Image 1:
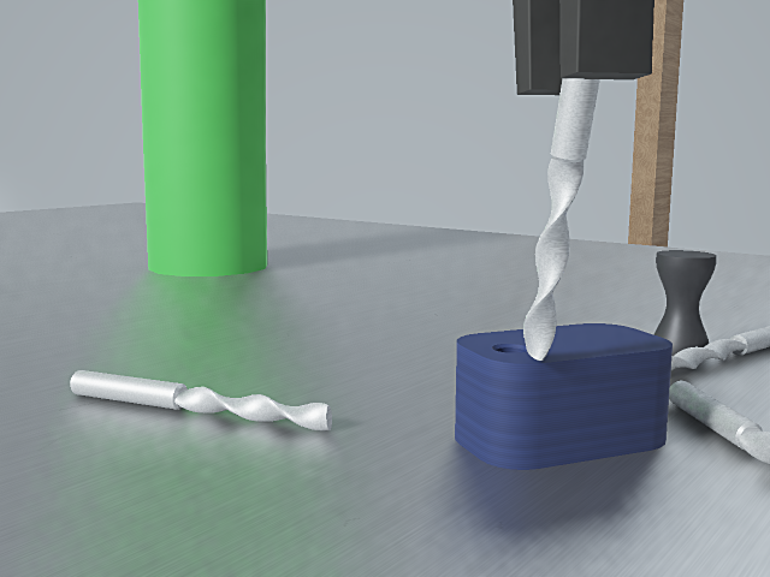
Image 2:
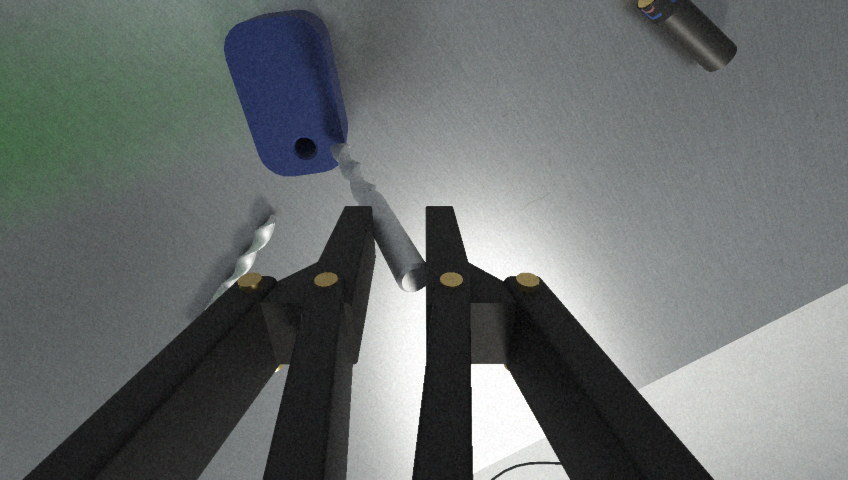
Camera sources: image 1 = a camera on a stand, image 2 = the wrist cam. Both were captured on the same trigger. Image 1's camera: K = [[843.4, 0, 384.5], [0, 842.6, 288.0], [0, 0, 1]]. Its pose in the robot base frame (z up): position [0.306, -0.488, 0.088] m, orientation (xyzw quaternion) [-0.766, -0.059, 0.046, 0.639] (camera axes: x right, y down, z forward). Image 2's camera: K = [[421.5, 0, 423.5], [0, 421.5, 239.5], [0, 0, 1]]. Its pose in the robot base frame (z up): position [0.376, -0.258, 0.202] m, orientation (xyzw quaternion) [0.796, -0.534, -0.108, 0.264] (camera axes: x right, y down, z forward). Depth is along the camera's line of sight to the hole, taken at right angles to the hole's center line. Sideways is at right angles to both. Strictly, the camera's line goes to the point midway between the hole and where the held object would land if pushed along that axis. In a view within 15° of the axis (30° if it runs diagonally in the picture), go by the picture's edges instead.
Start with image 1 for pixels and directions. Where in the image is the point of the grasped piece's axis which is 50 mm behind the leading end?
(566,169)
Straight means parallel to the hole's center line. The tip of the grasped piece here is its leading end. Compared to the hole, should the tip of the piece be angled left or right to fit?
Right.
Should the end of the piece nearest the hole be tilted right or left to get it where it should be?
right
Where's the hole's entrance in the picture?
(510,348)
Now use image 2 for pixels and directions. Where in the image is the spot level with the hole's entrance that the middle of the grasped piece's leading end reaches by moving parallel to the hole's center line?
(340,145)
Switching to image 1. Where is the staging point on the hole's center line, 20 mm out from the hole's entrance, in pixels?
(513,277)
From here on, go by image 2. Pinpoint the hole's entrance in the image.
(305,148)
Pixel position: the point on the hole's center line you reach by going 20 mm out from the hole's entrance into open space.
(298,166)
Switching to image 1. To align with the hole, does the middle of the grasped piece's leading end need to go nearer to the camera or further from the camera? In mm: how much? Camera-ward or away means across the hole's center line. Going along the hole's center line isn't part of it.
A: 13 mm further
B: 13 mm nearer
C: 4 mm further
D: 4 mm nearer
A
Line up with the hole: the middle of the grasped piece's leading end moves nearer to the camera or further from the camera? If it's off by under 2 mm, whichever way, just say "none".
further
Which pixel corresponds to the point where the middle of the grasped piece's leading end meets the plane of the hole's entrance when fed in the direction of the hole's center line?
(534,361)
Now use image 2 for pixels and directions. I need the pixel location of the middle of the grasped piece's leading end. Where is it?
(339,147)
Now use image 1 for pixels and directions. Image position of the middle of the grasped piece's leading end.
(535,353)
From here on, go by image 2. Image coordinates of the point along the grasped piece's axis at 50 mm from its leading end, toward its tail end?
(368,198)
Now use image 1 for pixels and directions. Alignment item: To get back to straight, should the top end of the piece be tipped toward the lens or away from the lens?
The top end should be tipped 12° away from the lens.
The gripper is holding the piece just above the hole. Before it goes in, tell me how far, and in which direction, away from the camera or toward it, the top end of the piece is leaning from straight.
12 degrees, toward the camera
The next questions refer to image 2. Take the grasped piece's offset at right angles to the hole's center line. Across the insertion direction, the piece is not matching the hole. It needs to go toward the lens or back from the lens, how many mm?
Back from the lens, 6 mm.
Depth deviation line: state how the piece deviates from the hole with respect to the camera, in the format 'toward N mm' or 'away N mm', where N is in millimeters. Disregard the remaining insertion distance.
toward 6 mm
